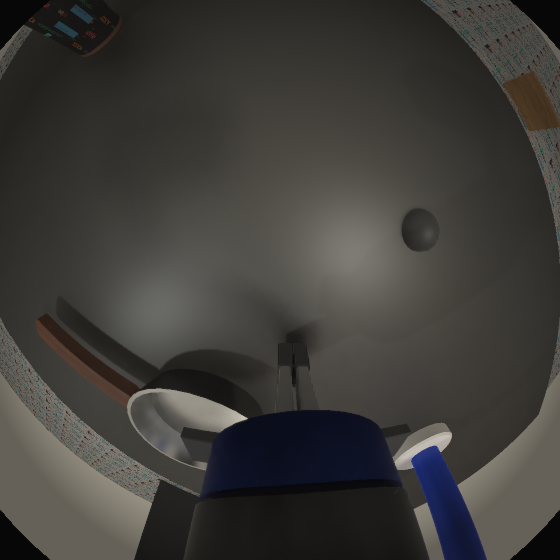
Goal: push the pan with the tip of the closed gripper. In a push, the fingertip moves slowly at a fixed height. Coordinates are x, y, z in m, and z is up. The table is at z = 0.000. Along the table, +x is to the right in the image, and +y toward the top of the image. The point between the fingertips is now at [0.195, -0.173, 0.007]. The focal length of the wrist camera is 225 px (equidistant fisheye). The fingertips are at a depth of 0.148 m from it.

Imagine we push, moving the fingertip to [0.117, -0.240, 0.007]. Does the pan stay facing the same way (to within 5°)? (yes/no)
yes
